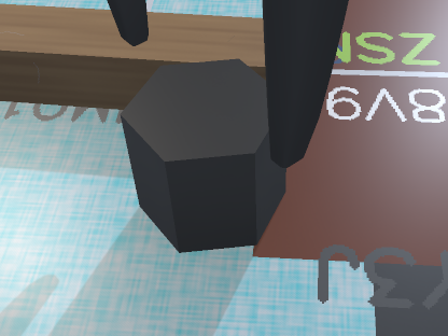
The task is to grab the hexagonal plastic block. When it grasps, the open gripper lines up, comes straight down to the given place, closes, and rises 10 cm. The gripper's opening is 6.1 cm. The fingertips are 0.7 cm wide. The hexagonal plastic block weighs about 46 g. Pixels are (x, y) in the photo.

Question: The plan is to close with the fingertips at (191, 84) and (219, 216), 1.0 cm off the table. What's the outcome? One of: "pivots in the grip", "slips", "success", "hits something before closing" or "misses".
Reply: hits something before closing
